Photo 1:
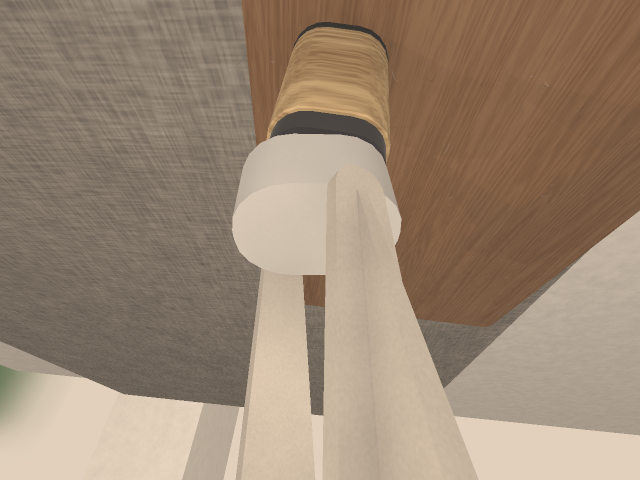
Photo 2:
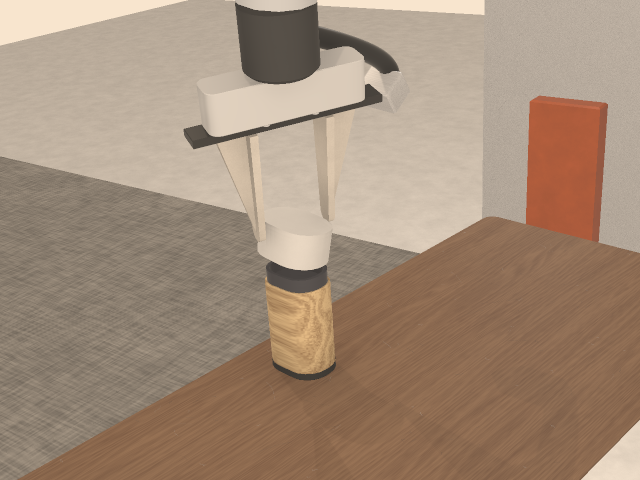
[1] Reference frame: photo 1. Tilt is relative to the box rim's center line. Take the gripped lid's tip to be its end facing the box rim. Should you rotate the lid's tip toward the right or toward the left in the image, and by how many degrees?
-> Toward the right, 6.9°
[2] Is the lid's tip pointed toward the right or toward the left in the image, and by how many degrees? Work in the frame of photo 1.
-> Toward the left, 6.9°
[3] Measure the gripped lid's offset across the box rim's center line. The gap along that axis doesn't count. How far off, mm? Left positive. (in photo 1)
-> 3 mm
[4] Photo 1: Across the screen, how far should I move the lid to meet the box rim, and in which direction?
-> 3 mm to the right
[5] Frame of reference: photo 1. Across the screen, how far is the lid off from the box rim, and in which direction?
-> 3 mm to the left
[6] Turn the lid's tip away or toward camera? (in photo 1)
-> toward
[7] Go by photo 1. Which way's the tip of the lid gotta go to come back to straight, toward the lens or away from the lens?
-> Toward
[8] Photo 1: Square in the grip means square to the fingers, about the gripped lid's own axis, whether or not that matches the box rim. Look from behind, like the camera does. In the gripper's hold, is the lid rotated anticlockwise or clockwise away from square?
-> It's rotated anticlockwise by 25.3 degrees.
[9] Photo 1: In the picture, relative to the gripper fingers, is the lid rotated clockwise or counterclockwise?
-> It's rotated counterclockwise.
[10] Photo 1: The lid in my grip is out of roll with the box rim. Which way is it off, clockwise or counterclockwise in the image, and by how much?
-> Counterclockwise, by 2.7°.
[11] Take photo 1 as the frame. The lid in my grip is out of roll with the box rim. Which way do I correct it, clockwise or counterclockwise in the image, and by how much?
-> Clockwise, by 2.7°.
